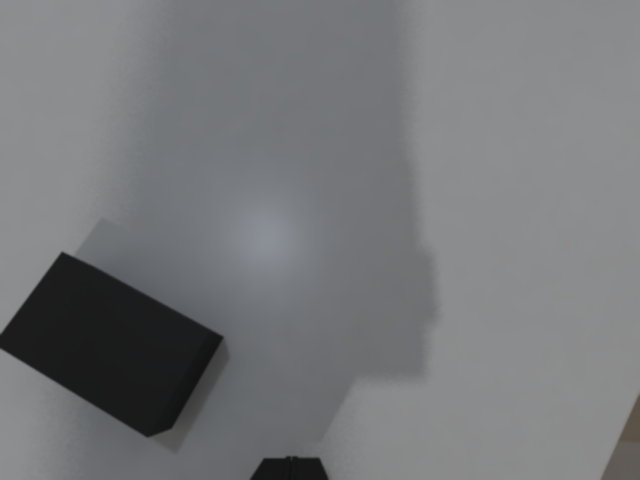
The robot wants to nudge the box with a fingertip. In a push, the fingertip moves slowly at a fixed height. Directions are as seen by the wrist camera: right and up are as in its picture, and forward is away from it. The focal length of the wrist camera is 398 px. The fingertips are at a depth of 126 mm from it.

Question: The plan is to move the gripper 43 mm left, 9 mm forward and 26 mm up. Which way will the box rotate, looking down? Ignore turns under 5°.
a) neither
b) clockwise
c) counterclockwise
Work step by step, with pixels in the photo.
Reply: The push goes from (292, 471) to (166, 380).
In the photo, it goes mostly left.
The center of mass is at (116, 340).
The push's line passes through the center of mass.
Pushing left, through the center of mass, slides it with almost no turn.
Answer: a
